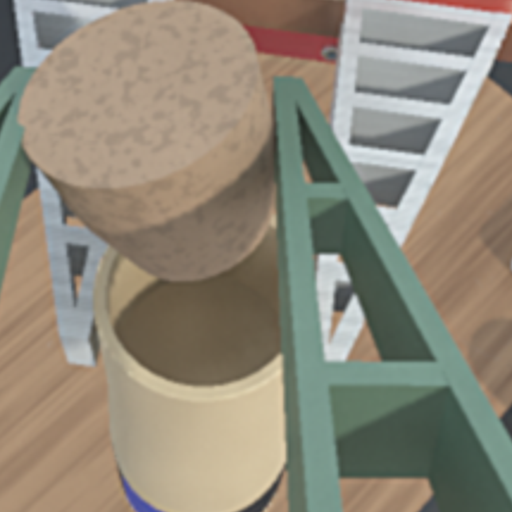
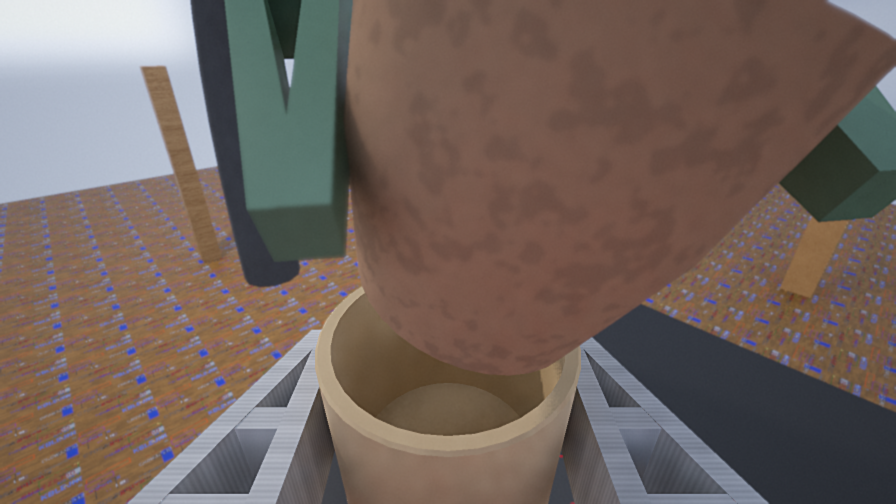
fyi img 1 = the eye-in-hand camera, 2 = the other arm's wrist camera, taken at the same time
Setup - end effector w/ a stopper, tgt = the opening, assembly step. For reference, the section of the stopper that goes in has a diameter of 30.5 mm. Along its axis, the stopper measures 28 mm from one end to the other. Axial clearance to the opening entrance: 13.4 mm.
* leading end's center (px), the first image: x=196, y=212
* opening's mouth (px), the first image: x=205, y=289
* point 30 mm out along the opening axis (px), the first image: x=208, y=197
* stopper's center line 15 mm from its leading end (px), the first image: x=167, y=150
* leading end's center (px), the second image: x=471, y=277
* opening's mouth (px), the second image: x=448, y=331
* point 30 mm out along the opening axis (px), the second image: x=448, y=100
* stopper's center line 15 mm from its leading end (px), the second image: x=530, y=148
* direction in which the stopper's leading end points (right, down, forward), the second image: [-0.29, 0.76, 0.58]
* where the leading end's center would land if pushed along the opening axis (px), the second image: x=468, y=367
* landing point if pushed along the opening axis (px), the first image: x=196, y=251
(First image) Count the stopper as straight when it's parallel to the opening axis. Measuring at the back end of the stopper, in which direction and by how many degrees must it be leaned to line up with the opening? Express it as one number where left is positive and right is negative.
-16°
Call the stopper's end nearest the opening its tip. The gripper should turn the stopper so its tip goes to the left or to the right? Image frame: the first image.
So the tip goes to the left.
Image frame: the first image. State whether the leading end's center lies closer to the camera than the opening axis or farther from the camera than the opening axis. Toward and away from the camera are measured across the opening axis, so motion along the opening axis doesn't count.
farther
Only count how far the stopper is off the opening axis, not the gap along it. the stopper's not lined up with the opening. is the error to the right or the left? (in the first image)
to the left
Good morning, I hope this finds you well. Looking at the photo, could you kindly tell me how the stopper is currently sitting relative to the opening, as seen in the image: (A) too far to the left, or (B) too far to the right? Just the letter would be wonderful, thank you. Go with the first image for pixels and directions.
A
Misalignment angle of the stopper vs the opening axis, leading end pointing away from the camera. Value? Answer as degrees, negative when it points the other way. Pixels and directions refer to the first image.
-8
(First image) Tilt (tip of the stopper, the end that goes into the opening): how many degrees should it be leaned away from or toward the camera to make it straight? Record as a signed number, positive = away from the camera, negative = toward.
8°
